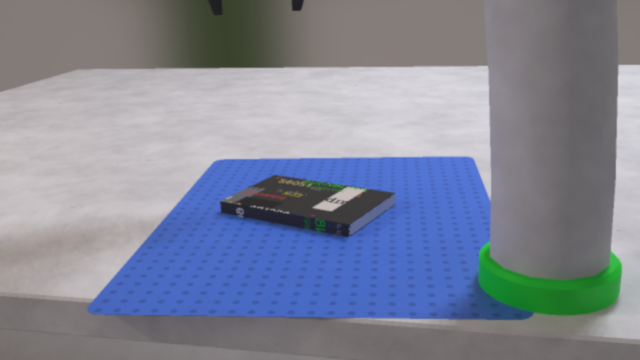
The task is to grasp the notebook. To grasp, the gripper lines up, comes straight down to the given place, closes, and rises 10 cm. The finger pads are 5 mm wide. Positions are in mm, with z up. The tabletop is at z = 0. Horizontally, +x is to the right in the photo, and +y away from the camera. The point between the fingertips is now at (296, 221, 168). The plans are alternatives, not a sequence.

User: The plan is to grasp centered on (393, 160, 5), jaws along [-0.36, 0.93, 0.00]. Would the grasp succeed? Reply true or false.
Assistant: false

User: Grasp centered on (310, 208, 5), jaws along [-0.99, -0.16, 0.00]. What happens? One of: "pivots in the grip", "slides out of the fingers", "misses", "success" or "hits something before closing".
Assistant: slides out of the fingers

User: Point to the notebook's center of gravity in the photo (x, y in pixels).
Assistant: (307, 202)

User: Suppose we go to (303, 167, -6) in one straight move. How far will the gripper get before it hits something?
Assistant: About 164 mm

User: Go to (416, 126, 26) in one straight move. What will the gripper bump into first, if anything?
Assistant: Nothing
